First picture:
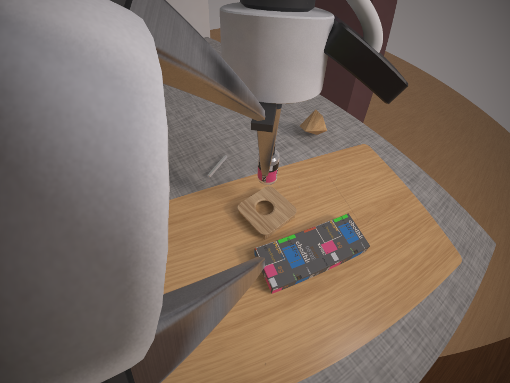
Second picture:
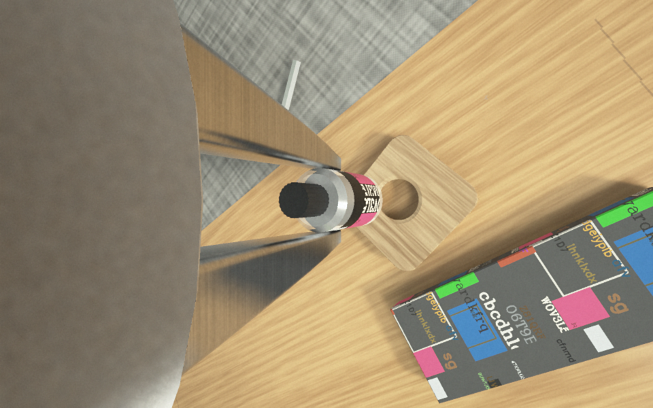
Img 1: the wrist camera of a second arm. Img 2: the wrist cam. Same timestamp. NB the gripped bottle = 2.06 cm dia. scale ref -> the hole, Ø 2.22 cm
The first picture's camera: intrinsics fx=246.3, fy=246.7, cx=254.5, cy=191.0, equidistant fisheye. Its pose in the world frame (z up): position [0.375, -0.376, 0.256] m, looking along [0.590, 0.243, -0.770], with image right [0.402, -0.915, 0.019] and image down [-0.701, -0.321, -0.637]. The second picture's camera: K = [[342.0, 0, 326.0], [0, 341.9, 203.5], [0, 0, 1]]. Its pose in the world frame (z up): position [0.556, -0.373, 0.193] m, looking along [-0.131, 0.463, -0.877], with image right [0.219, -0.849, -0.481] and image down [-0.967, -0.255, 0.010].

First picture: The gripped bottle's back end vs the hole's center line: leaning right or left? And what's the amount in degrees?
0°

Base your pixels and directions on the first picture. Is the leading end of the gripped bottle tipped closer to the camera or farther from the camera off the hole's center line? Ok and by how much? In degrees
0°
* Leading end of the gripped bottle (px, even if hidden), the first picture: (267, 178)
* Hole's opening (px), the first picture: (264, 206)
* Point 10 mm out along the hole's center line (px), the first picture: (265, 202)
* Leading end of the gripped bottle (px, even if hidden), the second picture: (360, 200)
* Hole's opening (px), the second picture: (397, 199)
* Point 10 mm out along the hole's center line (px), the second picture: (391, 199)
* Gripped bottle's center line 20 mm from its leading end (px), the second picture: (337, 200)
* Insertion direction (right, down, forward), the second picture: [0.48, -0.01, 0.88]
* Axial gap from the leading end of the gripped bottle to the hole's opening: 51.0 mm
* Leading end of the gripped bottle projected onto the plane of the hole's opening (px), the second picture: (397, 200)
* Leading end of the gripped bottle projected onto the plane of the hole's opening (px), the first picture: (264, 207)
